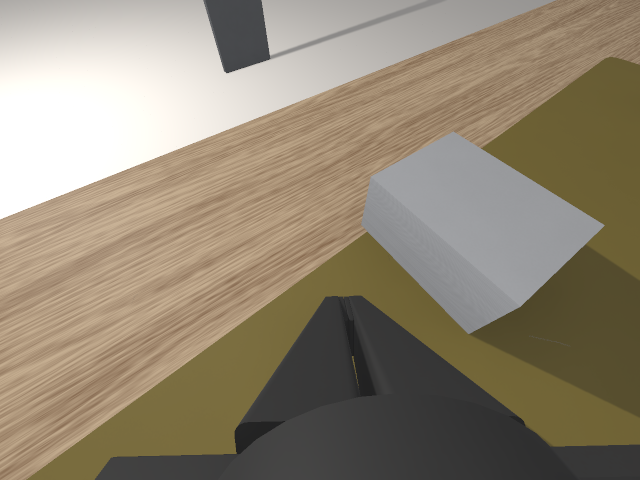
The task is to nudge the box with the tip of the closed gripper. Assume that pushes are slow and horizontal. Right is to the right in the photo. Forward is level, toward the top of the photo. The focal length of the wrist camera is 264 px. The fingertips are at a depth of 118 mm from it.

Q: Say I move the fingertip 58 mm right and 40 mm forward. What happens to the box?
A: It slides along with almost no turn.
